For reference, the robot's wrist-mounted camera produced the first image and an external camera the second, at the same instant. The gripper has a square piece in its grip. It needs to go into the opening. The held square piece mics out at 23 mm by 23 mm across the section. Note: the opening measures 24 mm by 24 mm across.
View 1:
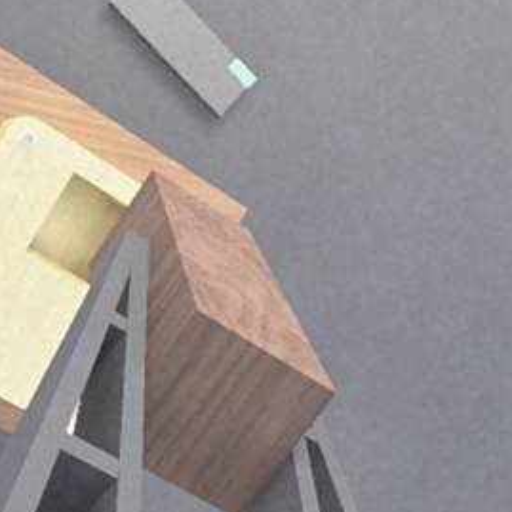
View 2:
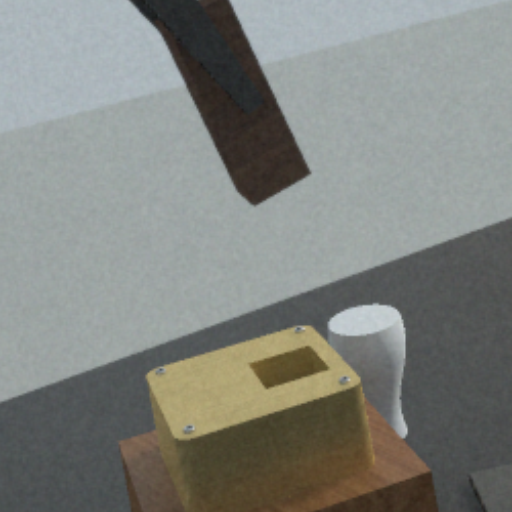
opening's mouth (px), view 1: (88, 234)
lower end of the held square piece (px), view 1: (168, 246)
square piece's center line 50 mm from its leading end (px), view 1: (200, 355)
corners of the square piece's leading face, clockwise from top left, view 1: (152, 168), (248, 229), (182, 320), (87, 263)
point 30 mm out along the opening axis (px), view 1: (109, 247)
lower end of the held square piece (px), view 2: (273, 183)
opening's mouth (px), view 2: (288, 366)
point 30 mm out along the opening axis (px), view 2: (273, 285)
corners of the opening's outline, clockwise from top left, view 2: (248, 363), (309, 345), (330, 369), (266, 389)
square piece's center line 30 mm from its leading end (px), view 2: (238, 108)
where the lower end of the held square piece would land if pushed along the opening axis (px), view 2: (306, 363)
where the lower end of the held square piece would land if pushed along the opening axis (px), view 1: (107, 218)
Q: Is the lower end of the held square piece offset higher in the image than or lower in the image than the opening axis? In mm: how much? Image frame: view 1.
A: higher, 4.2 mm
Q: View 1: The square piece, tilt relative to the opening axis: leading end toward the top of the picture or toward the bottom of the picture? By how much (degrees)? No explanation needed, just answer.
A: up, 13°
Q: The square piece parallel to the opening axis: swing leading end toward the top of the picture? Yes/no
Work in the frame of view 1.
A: no
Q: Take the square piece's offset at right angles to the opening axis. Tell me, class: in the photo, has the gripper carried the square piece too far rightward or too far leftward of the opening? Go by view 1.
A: It has carried it too far rightward.
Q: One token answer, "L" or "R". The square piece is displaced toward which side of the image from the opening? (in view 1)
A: R
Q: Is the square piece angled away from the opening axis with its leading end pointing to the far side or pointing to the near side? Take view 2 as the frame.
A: far side
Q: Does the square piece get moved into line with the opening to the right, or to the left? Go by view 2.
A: left
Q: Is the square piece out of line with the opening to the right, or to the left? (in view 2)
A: right
